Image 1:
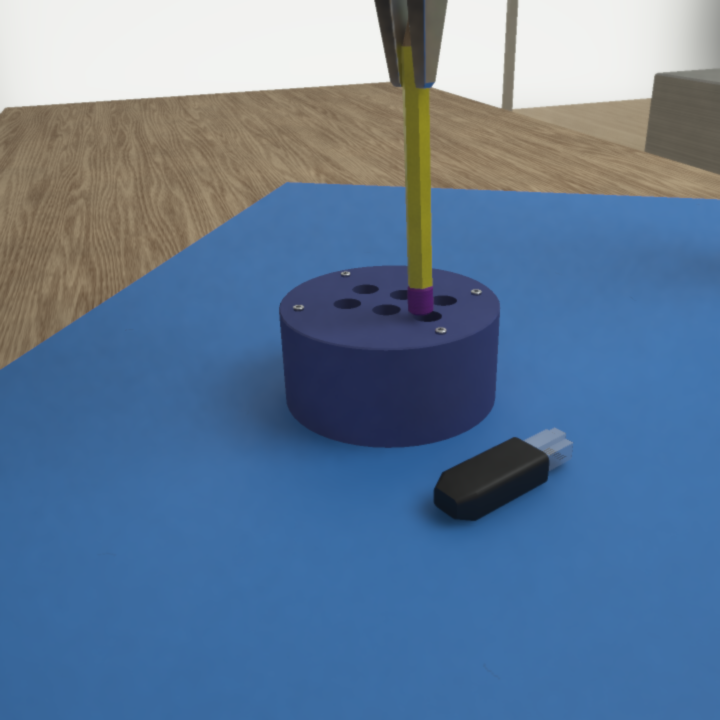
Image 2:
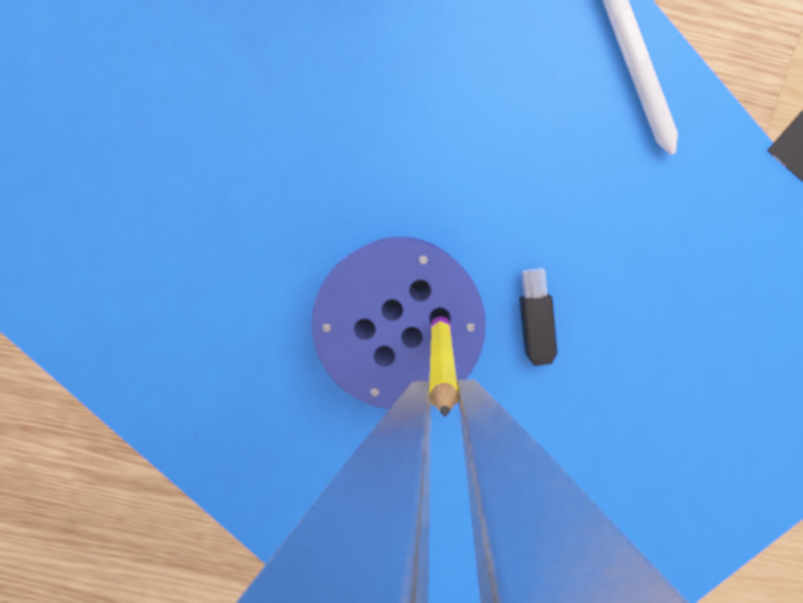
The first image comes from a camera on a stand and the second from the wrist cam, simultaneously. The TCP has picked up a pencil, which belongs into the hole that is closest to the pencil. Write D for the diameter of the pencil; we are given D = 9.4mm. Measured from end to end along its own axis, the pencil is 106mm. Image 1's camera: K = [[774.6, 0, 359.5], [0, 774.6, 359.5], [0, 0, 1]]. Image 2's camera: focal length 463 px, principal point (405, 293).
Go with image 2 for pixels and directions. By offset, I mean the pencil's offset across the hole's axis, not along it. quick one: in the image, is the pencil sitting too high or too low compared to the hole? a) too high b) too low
b
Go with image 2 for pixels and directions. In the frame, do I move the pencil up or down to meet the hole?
up
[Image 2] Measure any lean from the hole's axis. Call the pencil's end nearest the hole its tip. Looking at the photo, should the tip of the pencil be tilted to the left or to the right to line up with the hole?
To the left.
